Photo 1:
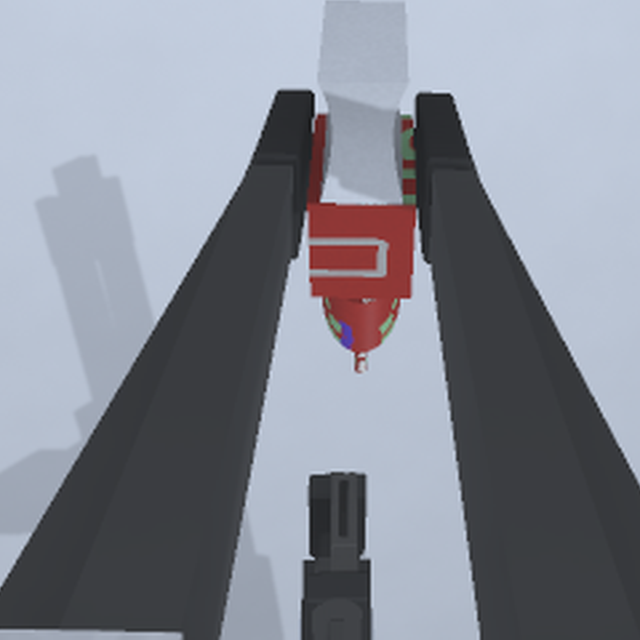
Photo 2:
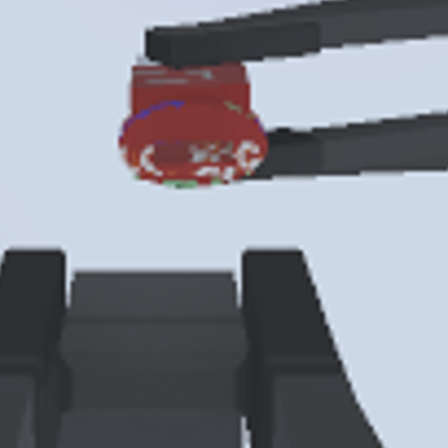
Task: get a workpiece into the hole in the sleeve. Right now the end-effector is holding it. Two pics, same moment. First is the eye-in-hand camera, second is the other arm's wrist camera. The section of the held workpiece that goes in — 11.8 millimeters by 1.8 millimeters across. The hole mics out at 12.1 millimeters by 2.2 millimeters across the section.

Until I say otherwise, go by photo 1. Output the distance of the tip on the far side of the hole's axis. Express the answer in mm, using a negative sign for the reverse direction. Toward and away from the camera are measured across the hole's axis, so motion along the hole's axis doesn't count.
-6
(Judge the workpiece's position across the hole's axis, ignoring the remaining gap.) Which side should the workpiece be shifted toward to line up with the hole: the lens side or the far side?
the far side
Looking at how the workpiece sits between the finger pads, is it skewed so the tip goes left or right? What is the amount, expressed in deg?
right, 1°
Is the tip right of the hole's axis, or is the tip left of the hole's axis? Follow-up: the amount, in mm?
right, 3 mm
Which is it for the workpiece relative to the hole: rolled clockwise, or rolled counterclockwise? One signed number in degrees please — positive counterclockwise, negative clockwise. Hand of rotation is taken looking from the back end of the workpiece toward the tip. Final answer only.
-2
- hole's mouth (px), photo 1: (344, 507)
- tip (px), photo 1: (361, 344)
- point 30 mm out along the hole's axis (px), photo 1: (345, 426)
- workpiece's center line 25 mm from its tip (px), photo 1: (362, 243)
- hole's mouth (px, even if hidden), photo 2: (153, 295)
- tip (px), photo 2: (194, 169)
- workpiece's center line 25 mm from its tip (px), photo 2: (191, 130)
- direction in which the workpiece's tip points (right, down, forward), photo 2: [-0.01, 0.19, -0.98]
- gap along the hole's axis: 63 mm
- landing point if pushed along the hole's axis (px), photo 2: (212, 319)
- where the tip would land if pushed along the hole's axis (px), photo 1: (355, 535)
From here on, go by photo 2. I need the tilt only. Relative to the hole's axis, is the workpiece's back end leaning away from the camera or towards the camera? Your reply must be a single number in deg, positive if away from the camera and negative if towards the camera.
-1
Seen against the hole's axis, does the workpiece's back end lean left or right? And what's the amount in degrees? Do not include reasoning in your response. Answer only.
right, 1°
